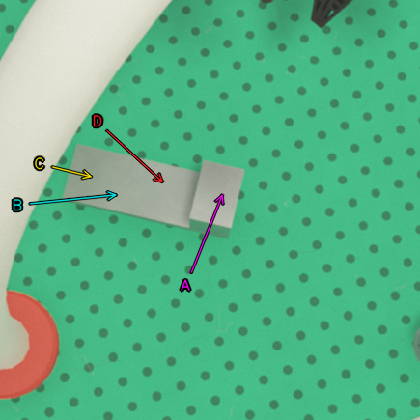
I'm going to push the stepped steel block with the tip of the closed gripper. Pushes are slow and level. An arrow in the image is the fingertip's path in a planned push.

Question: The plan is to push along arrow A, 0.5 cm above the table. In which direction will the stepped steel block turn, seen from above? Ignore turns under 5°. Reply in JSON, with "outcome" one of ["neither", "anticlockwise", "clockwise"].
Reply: {"outcome": "anticlockwise"}
